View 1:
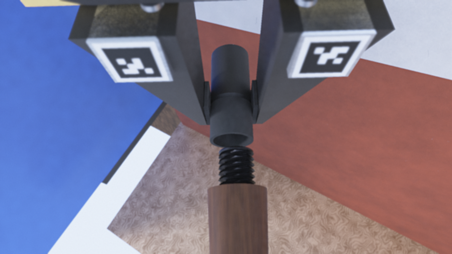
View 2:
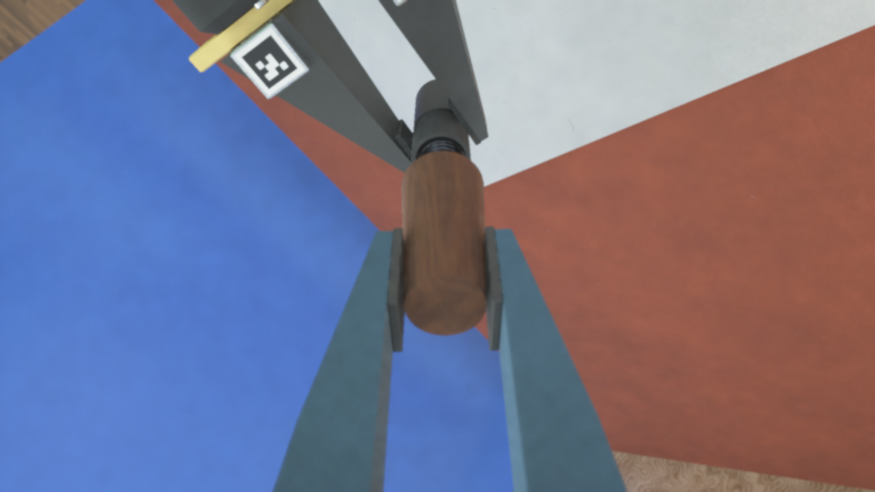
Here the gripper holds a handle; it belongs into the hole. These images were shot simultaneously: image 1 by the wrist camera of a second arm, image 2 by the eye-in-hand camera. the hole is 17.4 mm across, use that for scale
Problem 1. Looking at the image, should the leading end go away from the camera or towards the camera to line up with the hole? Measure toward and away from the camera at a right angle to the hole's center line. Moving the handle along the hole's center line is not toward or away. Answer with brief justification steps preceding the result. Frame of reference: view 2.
View 2: leading end at (442, 161), hole at (441, 160)
View 1: leading end at (235, 151), hole at (231, 141)
Let g be the gap along the axis, d the offset away from view 2's camera, and s the offset to the right in view 2
s ≈ 0.4 mm
In view 2 it looks 0.4 mm out along the axis: 0.47 g + 0.88 d = 0.4
In view 1 it looks 4.7 mm out along the axis: 0.93 g + 0.31 d + 0.2 s = 4.7
Solving: g = 5.9 mm, d = -2.7 mm
So: away
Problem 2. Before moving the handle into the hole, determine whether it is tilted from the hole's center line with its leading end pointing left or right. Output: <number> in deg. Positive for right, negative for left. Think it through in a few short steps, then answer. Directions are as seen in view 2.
Leading end at (442, 161)
50 mm back along its center line: (444, 254)
If it were straight, that would be at (443, 254)
The difference has a component of 0.4 px right
At about 3.9 px/mm, that's 0.4 / 3.9 = 0.1 mm
Its rear end leans asin(0.1 / 50) = 0° that way
So: 0
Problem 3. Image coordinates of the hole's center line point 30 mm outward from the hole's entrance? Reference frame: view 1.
(233, 208)
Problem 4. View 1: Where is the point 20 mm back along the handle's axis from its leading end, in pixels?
(237, 197)
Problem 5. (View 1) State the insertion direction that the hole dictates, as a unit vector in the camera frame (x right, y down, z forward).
[-0.01, -0.91, 0.42]
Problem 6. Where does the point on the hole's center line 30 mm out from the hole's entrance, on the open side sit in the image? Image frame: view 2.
(441, 208)
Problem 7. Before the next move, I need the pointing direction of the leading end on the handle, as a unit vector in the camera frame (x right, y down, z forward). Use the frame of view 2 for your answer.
[0.00, -0.60, 0.80]
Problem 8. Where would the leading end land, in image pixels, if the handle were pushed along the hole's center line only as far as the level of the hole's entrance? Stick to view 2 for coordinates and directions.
(442, 152)
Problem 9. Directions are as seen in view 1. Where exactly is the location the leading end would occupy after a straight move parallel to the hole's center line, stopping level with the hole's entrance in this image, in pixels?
(235, 139)
